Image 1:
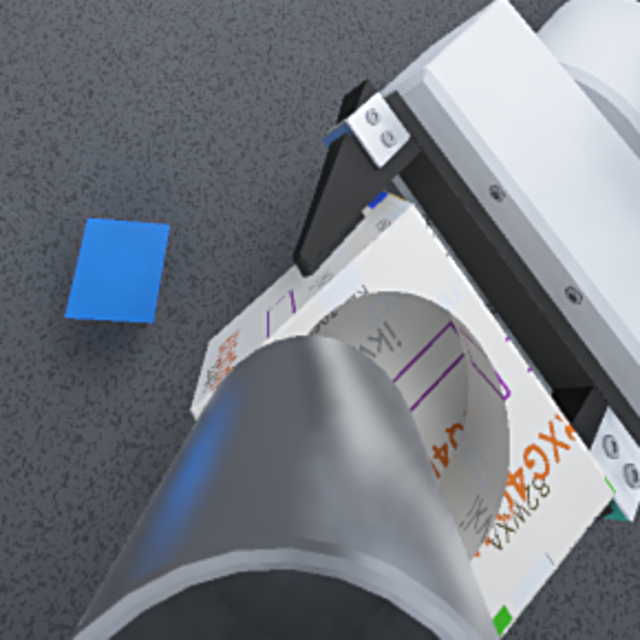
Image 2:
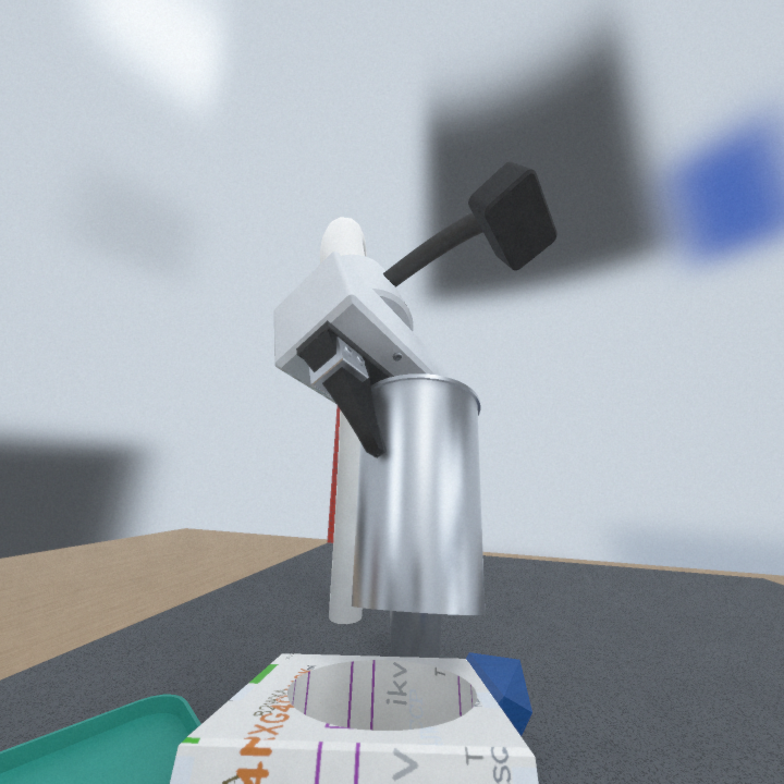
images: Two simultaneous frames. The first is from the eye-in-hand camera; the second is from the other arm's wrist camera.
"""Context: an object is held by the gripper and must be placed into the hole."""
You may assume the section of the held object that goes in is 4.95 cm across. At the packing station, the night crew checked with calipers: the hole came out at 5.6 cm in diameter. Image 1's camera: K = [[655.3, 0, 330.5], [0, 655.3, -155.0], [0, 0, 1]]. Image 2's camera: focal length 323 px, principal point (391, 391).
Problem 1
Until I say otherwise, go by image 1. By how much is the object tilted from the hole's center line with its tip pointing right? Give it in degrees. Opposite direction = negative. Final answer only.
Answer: 6
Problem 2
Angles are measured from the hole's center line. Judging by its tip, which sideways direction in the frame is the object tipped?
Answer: Right
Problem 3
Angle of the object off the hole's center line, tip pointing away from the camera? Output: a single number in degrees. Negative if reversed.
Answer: 0
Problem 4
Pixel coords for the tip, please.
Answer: (306, 481)
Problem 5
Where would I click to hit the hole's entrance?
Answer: (392, 434)
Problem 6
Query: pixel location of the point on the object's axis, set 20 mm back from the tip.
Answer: (301, 541)
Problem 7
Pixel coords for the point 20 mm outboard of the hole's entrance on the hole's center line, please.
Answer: (409, 475)
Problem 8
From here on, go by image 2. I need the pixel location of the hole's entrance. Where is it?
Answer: (382, 686)
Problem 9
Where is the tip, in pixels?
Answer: (417, 610)
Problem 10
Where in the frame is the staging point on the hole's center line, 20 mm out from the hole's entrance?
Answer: (384, 607)
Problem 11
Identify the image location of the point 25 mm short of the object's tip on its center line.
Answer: (417, 537)
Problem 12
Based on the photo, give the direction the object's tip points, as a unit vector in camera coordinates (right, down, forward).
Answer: [-0.05, 0.84, -0.53]
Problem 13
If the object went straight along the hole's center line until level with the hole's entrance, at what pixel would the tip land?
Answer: (417, 669)
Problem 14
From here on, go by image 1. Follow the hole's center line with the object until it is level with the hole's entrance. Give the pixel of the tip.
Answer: (301, 443)
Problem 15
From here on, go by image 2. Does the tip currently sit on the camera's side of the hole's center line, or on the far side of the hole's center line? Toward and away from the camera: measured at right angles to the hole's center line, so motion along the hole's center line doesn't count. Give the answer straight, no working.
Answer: far side
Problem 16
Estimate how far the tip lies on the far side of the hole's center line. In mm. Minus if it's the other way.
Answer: 17.5
